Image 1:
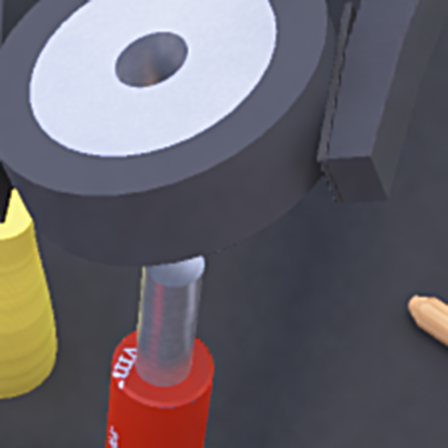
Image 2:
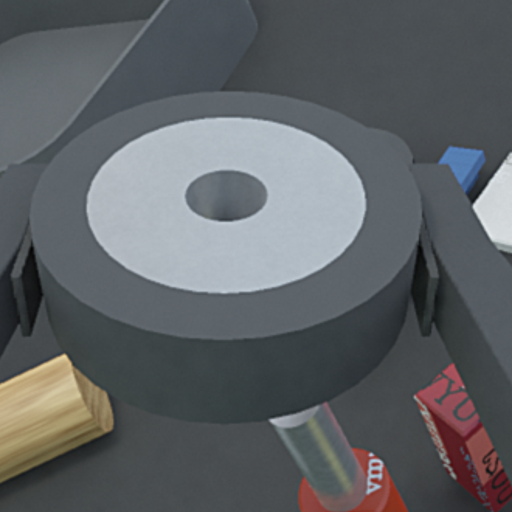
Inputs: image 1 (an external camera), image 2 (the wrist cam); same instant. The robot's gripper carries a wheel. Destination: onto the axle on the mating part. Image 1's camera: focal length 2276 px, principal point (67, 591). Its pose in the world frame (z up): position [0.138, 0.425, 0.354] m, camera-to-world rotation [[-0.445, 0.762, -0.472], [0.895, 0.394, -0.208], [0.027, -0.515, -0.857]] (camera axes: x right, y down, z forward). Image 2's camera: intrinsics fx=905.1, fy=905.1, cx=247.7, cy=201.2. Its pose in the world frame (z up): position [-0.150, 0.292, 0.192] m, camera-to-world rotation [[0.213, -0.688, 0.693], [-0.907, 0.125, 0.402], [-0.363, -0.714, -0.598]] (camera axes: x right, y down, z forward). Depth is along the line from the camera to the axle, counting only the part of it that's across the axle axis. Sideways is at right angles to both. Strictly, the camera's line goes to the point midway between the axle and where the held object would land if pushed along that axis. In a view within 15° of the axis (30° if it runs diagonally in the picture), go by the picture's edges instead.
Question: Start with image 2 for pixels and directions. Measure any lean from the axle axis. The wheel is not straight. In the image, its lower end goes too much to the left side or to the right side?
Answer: left
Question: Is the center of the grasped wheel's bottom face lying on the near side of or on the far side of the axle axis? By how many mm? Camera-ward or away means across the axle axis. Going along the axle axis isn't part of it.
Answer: 0 mm
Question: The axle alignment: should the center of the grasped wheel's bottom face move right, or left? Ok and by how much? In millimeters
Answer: left, 1 mm
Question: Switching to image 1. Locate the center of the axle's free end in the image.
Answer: (173, 263)
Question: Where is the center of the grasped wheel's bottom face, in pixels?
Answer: (183, 136)
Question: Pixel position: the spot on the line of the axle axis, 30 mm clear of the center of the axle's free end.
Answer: (188, 128)
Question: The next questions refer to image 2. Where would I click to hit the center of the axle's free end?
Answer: (293, 402)
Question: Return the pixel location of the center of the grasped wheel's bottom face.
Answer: (228, 281)
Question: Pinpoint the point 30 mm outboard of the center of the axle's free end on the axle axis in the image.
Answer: (220, 274)
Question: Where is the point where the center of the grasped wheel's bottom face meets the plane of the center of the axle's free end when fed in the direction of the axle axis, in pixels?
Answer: (296, 400)
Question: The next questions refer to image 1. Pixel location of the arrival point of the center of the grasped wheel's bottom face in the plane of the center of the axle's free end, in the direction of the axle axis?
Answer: (170, 263)
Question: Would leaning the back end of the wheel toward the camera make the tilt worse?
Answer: No
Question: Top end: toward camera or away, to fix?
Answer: toward
